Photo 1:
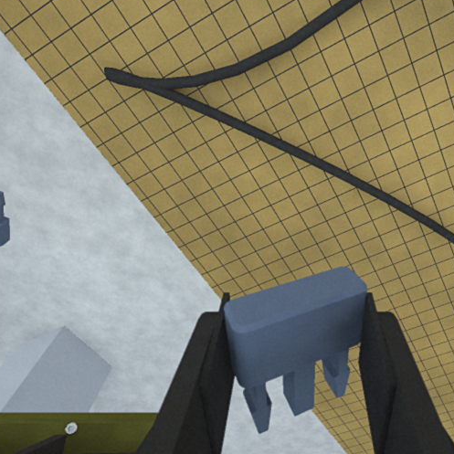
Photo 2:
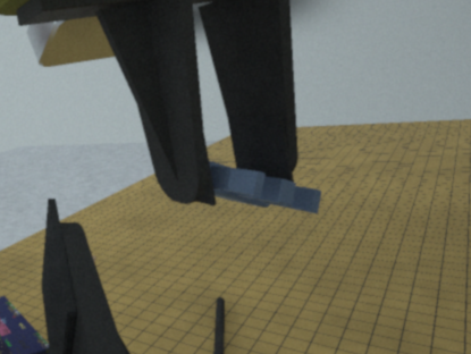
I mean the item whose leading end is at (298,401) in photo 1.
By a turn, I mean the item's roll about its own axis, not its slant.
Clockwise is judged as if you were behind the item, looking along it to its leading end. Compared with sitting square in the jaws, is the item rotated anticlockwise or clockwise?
Anticlockwise
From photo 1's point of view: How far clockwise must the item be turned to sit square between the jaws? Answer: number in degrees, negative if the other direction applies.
26
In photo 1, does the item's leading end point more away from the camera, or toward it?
Away
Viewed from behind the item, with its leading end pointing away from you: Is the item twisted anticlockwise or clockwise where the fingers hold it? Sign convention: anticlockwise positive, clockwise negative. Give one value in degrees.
26
